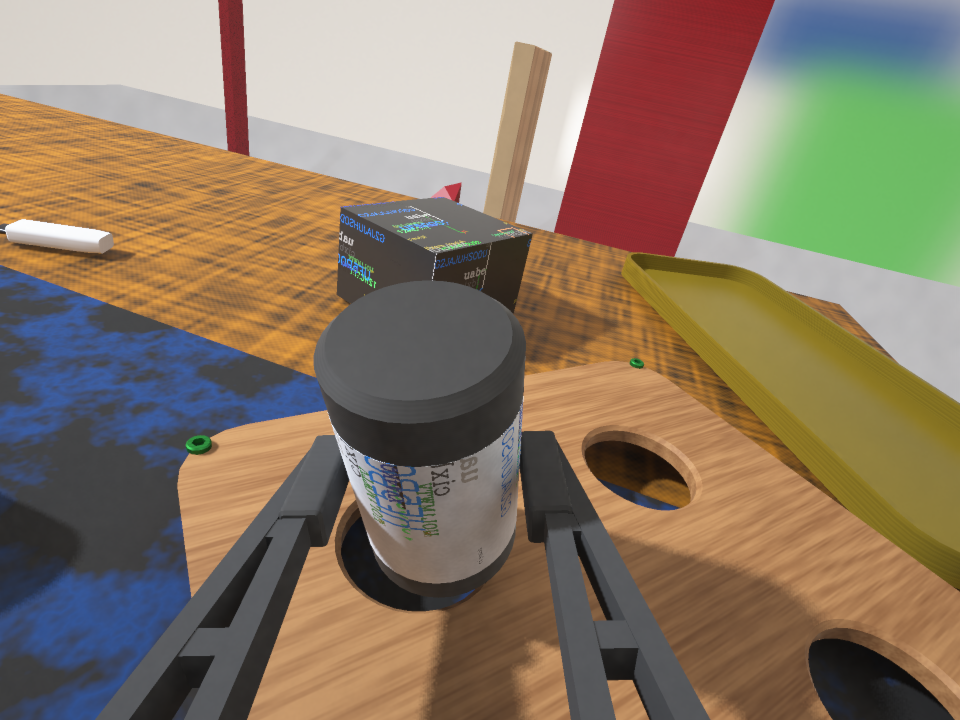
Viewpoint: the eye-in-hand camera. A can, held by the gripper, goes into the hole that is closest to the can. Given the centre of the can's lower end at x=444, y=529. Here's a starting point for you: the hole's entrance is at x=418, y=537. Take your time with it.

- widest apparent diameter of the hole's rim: 151 px
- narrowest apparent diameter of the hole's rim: 123 px
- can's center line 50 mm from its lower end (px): x=422, y=355
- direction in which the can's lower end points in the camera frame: [0.02, 0.74, 0.67]
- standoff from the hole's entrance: 5 mm
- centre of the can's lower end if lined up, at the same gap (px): x=421, y=521
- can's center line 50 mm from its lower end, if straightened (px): x=488, y=323
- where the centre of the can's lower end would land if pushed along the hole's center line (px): x=440, y=545

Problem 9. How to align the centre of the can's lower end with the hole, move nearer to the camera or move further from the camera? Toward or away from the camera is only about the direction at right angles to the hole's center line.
further

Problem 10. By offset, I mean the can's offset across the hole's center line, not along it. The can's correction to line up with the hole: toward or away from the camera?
Away

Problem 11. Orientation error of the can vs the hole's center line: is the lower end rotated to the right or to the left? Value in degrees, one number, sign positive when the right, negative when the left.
10

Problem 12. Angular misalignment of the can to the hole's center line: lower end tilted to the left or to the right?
right

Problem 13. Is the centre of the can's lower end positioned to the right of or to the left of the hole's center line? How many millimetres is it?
right, 5 mm

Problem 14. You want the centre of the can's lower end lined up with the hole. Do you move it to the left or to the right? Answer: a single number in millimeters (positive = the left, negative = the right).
5

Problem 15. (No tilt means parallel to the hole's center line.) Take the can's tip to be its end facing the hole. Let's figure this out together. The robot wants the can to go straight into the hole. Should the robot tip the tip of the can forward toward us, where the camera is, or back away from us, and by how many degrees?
Forward toward us, 13 degrees.

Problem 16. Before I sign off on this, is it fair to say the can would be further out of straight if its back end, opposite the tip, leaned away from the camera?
No
